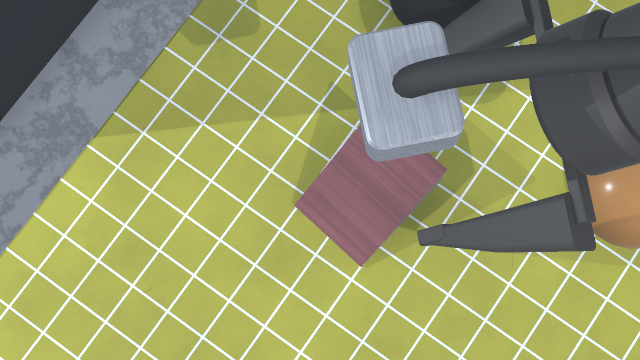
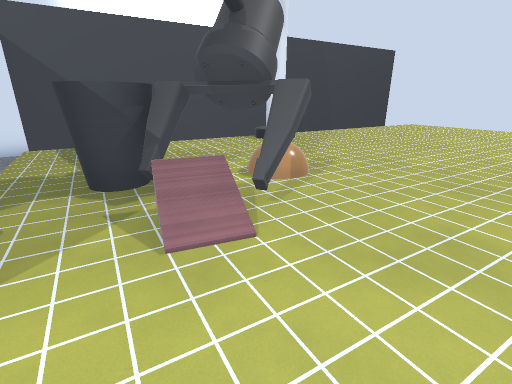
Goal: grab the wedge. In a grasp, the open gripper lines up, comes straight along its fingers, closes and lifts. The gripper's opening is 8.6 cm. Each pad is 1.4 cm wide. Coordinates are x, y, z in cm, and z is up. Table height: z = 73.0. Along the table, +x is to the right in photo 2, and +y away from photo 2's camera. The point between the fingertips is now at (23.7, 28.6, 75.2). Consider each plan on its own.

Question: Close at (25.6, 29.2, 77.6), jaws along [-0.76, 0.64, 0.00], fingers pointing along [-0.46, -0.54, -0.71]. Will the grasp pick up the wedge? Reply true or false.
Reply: false

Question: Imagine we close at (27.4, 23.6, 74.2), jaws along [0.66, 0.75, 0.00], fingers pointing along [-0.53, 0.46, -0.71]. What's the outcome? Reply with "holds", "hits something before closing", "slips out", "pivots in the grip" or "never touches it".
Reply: never touches it
